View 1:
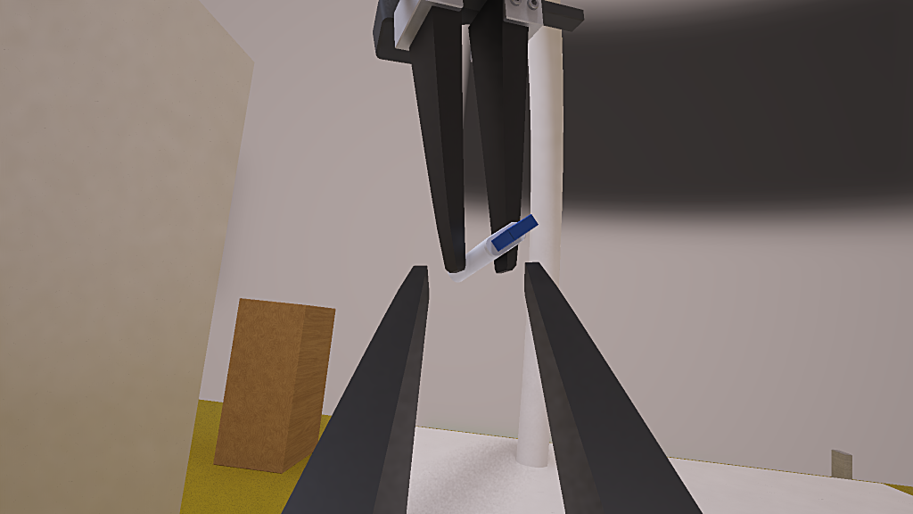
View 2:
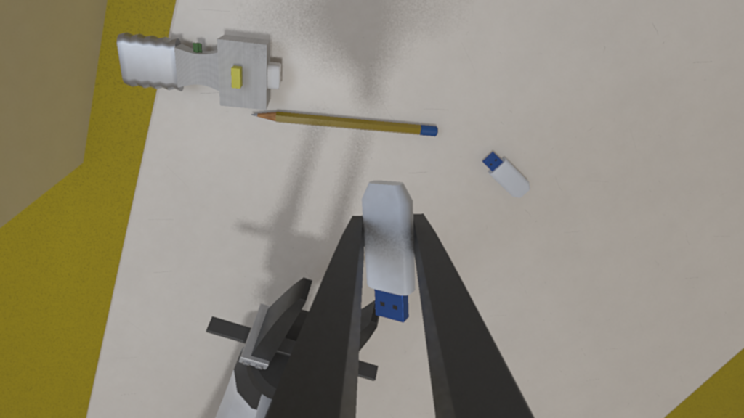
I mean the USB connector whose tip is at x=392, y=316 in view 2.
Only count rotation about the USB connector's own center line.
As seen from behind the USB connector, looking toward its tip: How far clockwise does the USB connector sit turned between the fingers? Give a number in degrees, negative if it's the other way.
30

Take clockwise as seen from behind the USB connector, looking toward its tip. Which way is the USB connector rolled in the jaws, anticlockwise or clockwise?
clockwise
